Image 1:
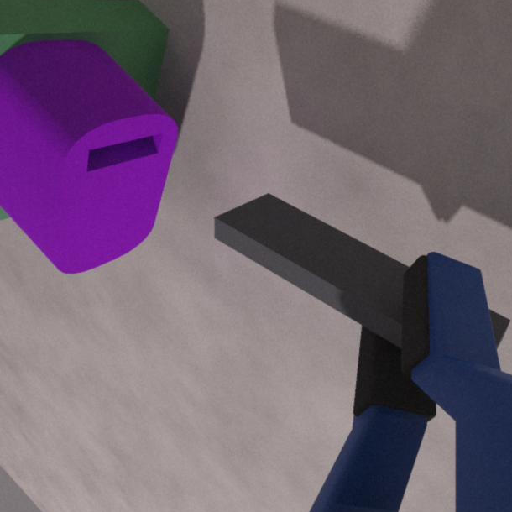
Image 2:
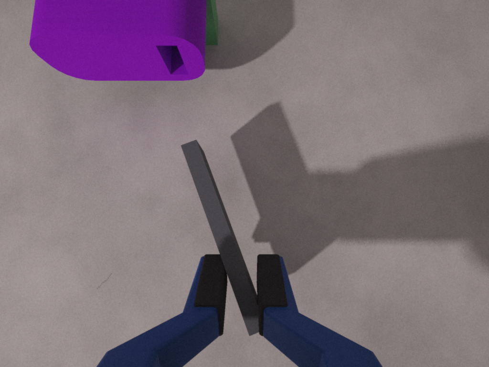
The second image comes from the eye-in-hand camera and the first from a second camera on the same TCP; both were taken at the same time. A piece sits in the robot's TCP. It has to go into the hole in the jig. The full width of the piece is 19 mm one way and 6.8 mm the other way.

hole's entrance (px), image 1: (126, 151)
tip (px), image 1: (242, 214)
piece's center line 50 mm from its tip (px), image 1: (390, 296)
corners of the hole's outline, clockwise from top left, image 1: (89, 150), (163, 133), (158, 153), (86, 172)
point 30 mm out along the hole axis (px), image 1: (195, 223)
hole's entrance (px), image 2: (173, 61)
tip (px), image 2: (193, 148)
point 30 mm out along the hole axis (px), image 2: (170, 126)
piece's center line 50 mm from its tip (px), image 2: (232, 255)
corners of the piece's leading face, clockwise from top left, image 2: (180, 145), (196, 139), (203, 151), (190, 156)
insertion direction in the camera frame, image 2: [0.00, -0.99, 0.15]
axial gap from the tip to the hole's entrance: 38 mm
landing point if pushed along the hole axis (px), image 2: (195, 70)
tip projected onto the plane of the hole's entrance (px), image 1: (154, 125)

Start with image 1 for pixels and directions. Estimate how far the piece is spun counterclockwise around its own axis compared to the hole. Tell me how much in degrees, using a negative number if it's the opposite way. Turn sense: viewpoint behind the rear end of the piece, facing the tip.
0

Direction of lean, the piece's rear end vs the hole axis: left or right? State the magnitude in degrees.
right, 12 degrees

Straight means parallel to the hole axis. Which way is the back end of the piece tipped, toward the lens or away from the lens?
Toward the lens

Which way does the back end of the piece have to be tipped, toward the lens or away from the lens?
Away from the lens

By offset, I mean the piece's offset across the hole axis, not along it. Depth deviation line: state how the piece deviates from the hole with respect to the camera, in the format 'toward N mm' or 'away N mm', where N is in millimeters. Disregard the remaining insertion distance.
toward 3 mm

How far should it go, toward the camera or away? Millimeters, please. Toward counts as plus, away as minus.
-3 mm
